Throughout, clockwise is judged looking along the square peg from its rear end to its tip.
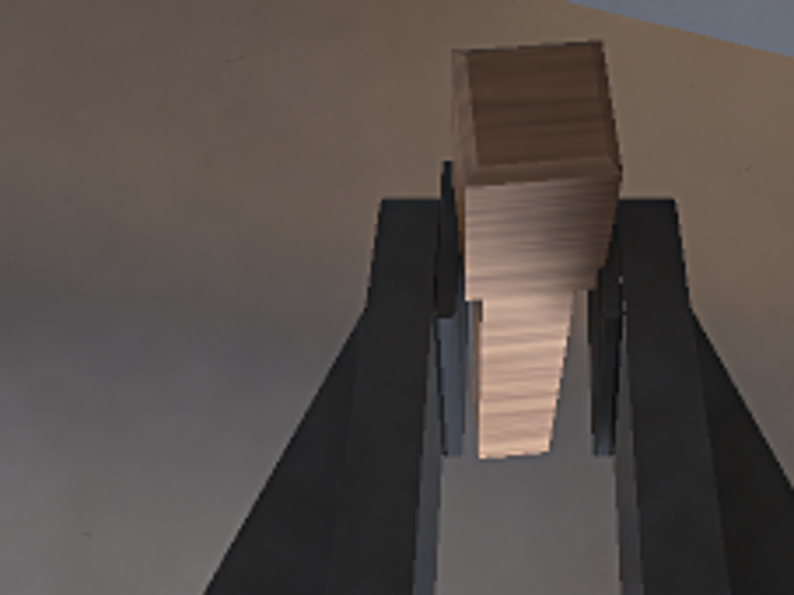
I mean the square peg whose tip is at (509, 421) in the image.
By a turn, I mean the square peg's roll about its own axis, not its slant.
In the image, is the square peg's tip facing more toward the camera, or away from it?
away
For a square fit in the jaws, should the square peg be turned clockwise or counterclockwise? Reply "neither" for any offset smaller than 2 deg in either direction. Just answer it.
clockwise
